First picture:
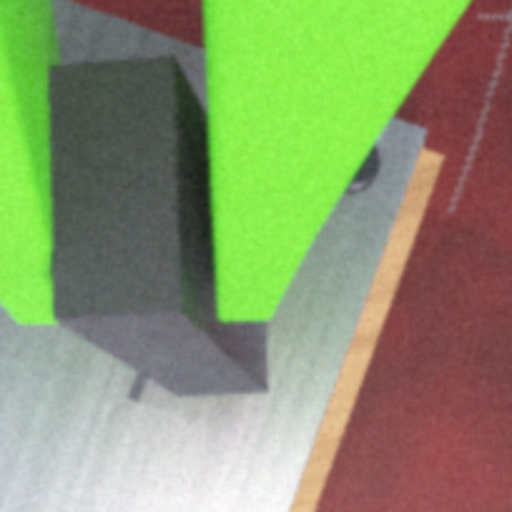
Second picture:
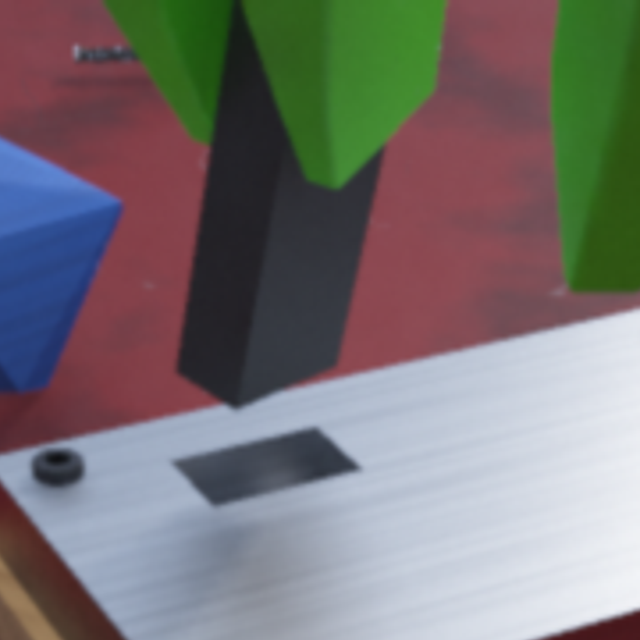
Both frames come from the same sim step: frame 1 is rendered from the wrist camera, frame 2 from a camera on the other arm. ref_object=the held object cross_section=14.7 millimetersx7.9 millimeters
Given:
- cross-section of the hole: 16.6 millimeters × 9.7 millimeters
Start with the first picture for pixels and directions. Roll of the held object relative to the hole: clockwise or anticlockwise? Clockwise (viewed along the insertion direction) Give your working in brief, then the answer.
Across its tip, its midline runs from (176, 310) to (266, 305)
Matched to the hole, that would run from (178, 293) to (263, 322)
So it's rolled about 21° anticlockwise
So: anticlockwise
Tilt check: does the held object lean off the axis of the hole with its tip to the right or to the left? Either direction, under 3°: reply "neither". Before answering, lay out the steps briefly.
Tip at (221, 308)
30 mm back along its center line: (140, 219)
If it were straight, that would be at (207, 187)
The difference has a component of 67.6 px to the left
At about 15.56 px/mm, that's 67.6 / 15.56 = 4.3 mm
Its upper end leans asin(4.3 / 30) = 8° that way, so its tip points to the right
So: right
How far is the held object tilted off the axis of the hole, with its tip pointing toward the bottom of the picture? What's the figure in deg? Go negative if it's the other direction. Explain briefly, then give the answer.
Tip at (221, 308)
30 mm back along its center line: (140, 219)
If it were straight, that would be at (207, 187)
The difference has a component of 30.2 px toward the bottom of the picture
At about 15.67 px/mm, that's 30.2 / 15.67 = 1.9 mm
Its upper end leans asin(1.9 / 30) = 4° that way, so its tip points toward the top of the picture
So: -4
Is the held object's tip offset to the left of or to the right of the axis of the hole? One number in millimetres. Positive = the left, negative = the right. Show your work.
Tip at (221, 308), hole at (206, 332)
Gap along the axis ≈ 9.5 mm
Pushed straight in, it lands at (224, 334)
Its miss has a component of 17.7 px to the right
Scale that way ≈ 10.73 px/mm
Offset = 17.7 / 10.73 = 1.6 mm
So: -1.6
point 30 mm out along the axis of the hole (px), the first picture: (189, 230)
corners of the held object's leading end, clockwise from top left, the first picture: (174, 223), (264, 217), (268, 393), (178, 396)
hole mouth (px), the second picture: (266, 465)
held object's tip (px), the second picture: (257, 370)
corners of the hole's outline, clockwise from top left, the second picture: (169, 461), (316, 426), (364, 469), (212, 507)
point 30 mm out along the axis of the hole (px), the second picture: (272, 165)
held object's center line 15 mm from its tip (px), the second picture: (284, 225)
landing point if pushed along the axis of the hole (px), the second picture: (255, 458)
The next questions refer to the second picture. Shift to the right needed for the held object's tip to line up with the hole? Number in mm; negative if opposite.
1.1
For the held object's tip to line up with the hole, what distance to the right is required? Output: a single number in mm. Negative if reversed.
1.1
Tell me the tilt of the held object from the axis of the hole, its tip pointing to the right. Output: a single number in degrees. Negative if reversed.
-9
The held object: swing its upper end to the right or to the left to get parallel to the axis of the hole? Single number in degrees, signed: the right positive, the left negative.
-9
